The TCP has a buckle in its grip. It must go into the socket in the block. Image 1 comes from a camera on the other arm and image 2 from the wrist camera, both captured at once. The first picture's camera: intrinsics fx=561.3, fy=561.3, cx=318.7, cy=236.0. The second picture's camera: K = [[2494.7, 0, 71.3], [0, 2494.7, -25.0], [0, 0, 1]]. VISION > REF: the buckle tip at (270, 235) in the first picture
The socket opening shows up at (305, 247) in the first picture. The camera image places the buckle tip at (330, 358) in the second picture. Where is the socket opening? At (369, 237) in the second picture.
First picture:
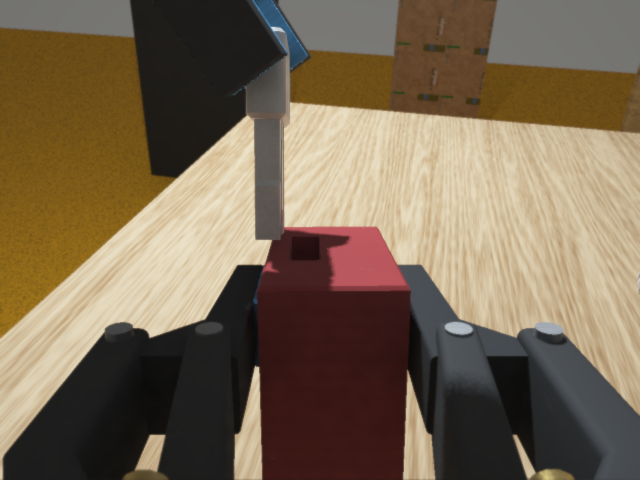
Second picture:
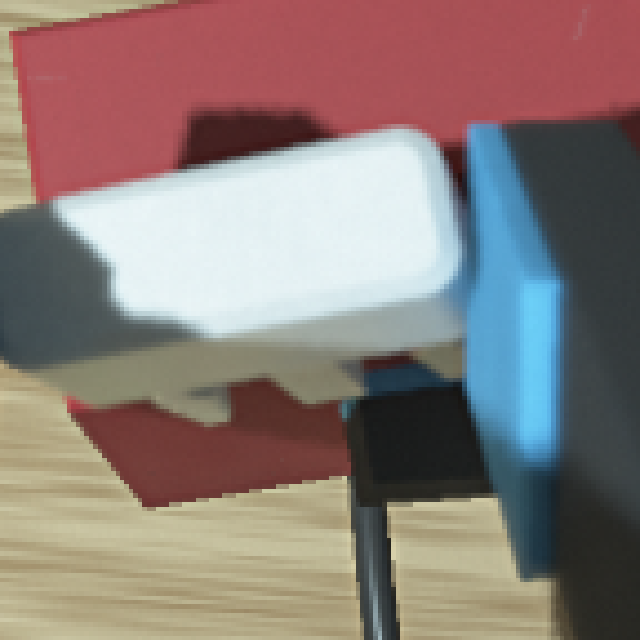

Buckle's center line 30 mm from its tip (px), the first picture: (269, 106)
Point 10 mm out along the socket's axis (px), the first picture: (304, 204)
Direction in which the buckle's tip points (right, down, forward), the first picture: [0.00, 0.99, 0.10]
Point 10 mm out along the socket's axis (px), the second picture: (370, 207)
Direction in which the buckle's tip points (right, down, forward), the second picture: [0.23, 0.27, 0.93]
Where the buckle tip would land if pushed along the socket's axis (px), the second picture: (330, 362)
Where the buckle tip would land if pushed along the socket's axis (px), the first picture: (271, 243)
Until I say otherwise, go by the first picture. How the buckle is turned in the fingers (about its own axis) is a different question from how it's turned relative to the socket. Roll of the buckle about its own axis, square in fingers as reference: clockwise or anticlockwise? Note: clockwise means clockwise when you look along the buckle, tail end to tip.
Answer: Anticlockwise
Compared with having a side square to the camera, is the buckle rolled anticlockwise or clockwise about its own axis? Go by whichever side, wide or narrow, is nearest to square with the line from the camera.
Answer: Clockwise
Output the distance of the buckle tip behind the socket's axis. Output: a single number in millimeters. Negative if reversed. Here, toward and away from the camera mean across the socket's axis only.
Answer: +4.6
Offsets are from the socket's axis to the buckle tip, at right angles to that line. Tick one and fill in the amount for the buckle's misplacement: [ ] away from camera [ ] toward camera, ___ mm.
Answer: Away from camera, 4.6 mm
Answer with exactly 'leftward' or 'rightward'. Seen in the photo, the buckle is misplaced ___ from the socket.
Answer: leftward
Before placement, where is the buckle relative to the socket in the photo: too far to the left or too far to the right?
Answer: It's too far to the left.
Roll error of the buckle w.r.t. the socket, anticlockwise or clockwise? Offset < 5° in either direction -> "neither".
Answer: neither
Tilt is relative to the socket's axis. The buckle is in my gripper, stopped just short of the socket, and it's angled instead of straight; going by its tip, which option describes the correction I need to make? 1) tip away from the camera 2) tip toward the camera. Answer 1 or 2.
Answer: 1
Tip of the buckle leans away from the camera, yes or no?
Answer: No
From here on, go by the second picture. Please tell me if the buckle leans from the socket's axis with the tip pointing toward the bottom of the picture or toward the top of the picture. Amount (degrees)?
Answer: Up, 1.1°
